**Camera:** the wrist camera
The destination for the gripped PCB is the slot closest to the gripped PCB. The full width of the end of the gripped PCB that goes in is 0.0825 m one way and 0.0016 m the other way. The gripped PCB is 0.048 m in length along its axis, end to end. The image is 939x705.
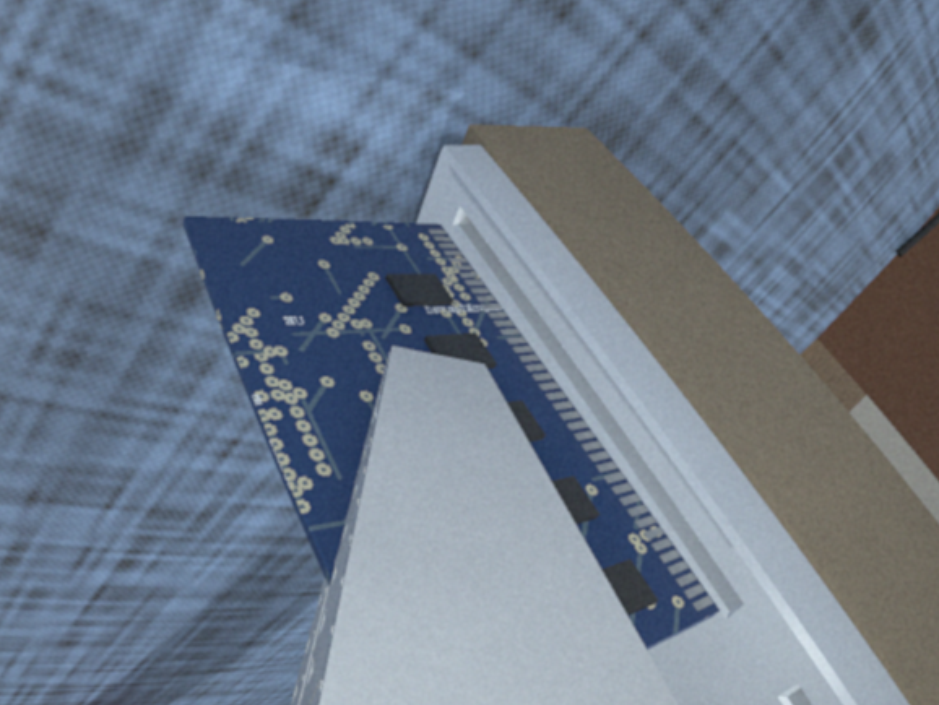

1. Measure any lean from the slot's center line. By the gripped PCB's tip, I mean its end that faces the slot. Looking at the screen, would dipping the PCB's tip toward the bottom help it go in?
No

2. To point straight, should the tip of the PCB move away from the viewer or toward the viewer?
toward

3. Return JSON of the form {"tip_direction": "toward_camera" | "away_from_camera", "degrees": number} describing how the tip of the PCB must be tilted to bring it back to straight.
{"tip_direction": "toward_camera", "degrees": 5}
